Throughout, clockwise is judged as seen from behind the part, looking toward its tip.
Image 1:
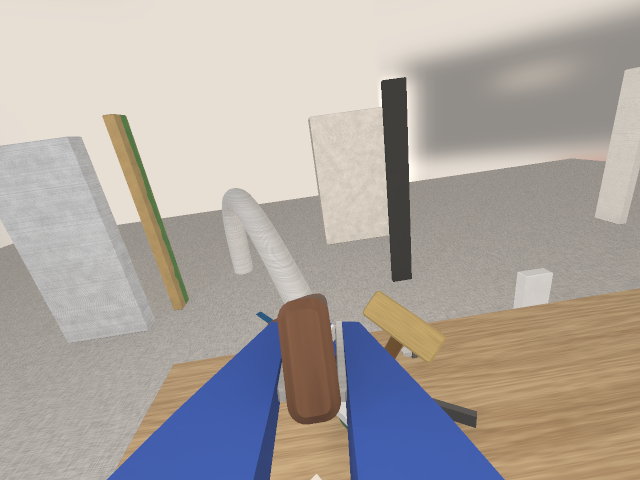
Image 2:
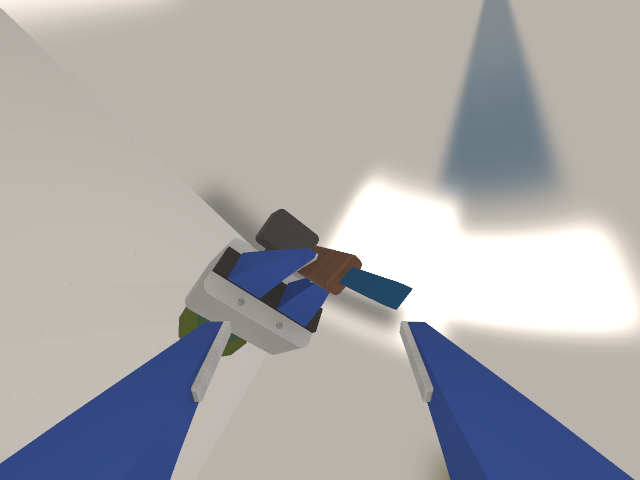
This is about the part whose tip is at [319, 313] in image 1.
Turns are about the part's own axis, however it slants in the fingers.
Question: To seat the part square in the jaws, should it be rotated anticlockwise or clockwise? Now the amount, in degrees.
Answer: 8° clockwise
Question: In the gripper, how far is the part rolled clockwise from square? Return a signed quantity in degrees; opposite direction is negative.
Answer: -8
